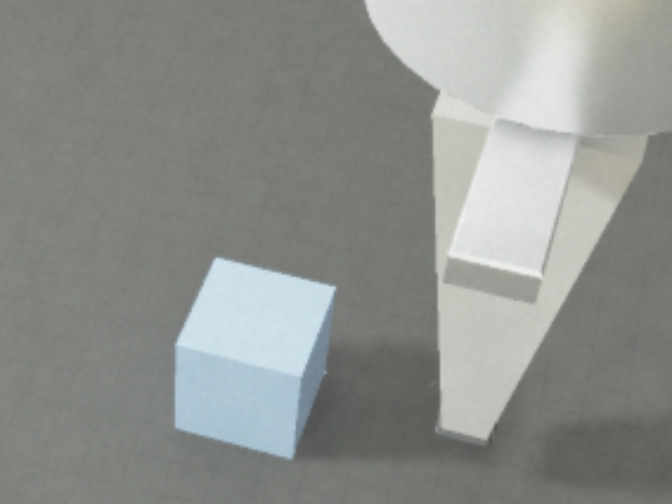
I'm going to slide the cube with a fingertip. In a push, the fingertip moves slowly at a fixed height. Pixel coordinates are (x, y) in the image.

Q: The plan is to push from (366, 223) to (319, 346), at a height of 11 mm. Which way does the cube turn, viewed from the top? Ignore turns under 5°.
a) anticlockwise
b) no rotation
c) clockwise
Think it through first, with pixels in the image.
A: In the image, it goes mostly down.
The center of mass is at (254, 358). Projected to the push's height, it's at (253, 366).
The push's line passes right of the center of mass.
Pushing down, right of the center of mass, turns it clockwise.
Answer: c
